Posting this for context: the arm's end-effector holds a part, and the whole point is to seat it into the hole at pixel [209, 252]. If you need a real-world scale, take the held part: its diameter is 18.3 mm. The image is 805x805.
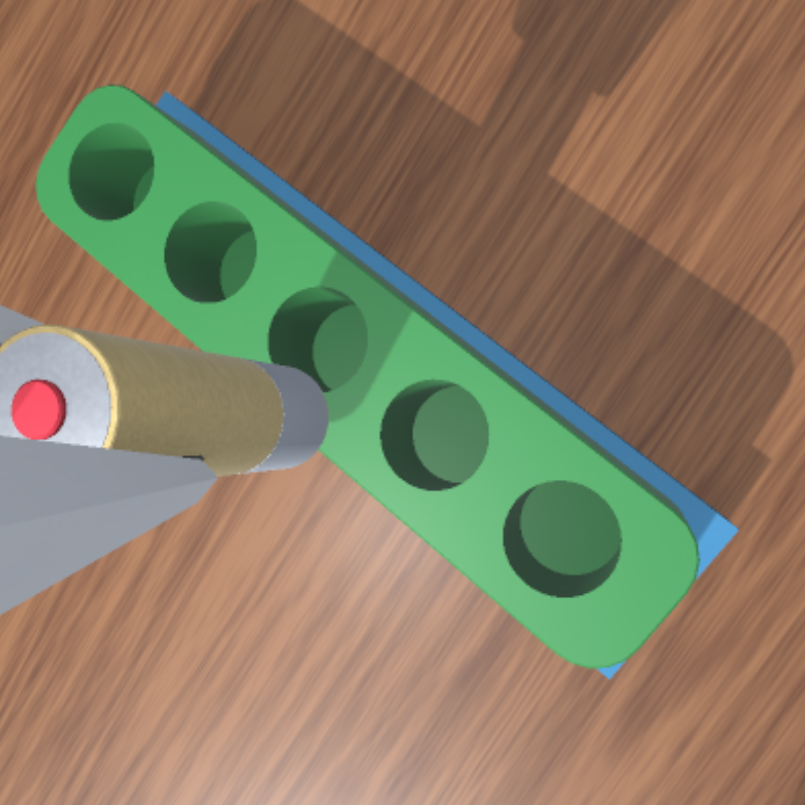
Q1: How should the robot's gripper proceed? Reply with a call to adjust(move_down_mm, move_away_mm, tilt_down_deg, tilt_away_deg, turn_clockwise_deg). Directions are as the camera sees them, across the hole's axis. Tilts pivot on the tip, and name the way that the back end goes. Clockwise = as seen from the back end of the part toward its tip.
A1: adjust(-26.6, 26.9, 0, 0, 0)

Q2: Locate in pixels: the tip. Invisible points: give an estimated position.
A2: (281, 417)

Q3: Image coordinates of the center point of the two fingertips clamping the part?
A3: (144, 419)

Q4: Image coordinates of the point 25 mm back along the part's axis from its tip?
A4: (216, 415)

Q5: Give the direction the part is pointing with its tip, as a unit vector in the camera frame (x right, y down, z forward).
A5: [0.29, 0.03, 0.96]

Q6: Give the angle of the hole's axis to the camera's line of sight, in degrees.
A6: 30

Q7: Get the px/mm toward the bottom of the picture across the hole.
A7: 5.1

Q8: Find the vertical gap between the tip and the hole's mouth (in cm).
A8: 0.97

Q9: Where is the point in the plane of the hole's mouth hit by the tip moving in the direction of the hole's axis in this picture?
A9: (301, 418)
